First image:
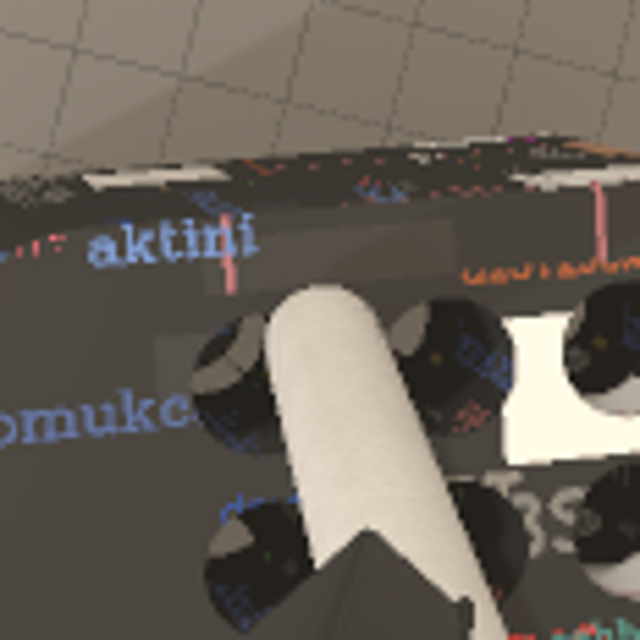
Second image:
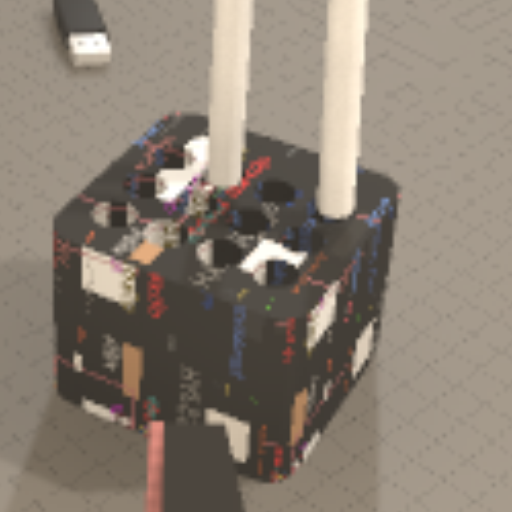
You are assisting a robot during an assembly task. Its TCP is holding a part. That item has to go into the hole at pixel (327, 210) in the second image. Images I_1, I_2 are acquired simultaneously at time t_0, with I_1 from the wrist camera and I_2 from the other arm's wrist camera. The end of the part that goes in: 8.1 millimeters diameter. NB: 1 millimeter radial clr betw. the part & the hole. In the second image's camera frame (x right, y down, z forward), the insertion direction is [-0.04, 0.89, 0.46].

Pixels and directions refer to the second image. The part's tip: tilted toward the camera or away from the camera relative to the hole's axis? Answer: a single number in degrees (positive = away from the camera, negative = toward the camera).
-7
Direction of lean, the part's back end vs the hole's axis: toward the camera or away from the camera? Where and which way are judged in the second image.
away
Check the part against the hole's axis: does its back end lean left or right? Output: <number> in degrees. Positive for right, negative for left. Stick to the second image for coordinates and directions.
-2
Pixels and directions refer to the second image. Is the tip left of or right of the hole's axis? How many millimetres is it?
right, 1.7 mm
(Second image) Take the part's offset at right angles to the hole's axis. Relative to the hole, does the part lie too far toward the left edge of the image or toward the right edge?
It lies too far toward the right edge.
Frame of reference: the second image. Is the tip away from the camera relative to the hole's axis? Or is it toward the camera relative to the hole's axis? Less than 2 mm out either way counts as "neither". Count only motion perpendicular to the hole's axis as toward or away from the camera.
toward
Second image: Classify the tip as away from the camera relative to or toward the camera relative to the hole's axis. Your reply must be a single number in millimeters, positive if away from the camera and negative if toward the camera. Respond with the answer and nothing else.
-4.7
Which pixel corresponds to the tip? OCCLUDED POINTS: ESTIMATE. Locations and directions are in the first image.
(322, 340)
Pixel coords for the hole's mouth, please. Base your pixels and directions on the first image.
(262, 385)
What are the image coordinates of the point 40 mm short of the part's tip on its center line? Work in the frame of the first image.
(371, 491)
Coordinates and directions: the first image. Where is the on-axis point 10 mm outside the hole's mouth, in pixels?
(285, 405)
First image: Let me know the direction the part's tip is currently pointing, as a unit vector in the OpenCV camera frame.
[-0.14, -0.15, 0.98]
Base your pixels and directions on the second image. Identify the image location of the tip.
(335, 210)
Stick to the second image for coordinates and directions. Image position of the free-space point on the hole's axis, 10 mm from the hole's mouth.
(331, 173)
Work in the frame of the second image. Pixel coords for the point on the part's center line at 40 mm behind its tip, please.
(345, 41)
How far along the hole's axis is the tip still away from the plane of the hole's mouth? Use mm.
3.6 mm
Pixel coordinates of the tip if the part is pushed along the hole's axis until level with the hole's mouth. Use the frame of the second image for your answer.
(333, 223)
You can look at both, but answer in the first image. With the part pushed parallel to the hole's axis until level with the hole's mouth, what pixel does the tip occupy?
(313, 333)
